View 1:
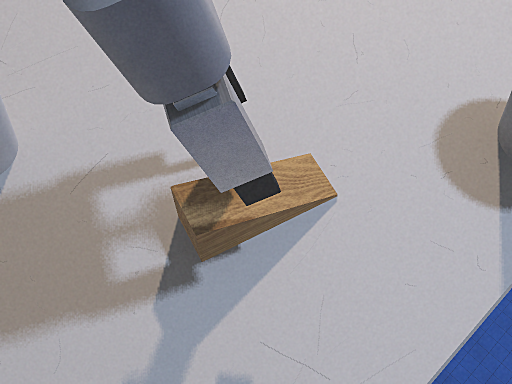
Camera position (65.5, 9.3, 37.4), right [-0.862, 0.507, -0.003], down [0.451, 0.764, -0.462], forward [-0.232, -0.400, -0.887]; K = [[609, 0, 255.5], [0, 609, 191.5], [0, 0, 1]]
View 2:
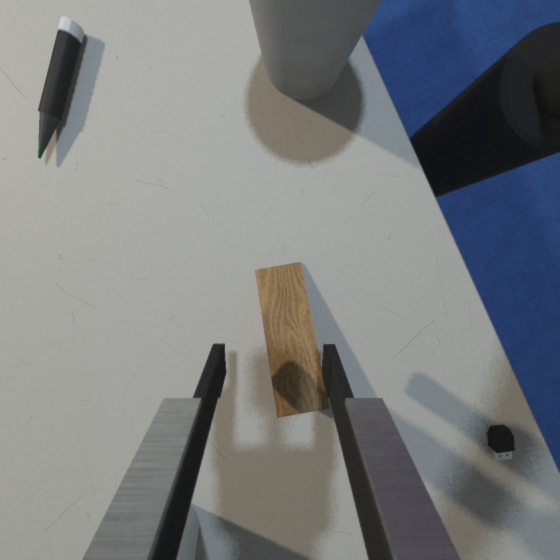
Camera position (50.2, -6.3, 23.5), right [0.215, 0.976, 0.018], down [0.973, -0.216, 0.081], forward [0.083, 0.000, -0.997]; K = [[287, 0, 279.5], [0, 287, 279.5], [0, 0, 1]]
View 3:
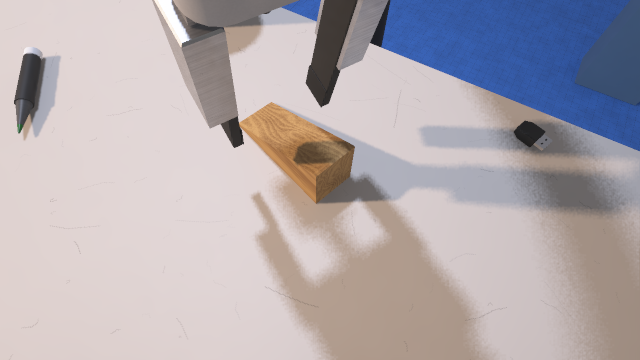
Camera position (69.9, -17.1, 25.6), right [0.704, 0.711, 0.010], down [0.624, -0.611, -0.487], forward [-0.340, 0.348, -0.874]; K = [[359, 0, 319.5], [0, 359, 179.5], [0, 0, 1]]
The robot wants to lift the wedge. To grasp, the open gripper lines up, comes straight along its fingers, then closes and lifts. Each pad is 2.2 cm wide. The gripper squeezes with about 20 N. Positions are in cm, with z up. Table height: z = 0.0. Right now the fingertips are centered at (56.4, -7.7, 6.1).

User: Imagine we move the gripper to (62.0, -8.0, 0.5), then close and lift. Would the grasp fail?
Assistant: Yes.

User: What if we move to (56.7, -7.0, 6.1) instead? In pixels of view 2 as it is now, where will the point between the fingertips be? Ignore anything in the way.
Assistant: (285, 360)

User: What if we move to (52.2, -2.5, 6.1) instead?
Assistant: (343, 275)

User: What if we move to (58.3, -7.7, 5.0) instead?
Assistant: (280, 379)

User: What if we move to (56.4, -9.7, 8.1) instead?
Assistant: (239, 378)

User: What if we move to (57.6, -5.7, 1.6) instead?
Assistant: (302, 347)

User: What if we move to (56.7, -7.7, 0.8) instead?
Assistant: (275, 338)

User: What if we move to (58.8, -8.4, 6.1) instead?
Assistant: (271, 397)

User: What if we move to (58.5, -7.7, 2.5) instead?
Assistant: (280, 369)
